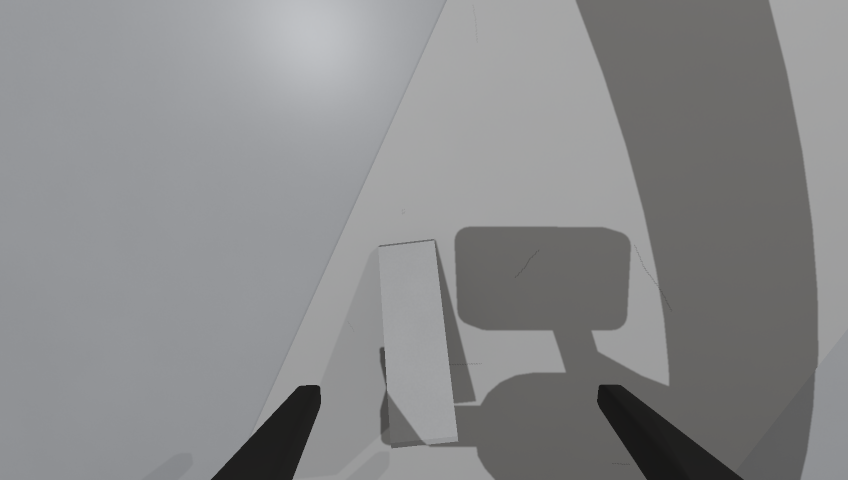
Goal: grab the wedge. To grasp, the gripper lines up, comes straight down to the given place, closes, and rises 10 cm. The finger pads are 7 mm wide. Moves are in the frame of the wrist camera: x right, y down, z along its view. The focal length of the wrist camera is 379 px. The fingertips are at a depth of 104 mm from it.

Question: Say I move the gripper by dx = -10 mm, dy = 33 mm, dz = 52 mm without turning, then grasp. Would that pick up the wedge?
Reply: No
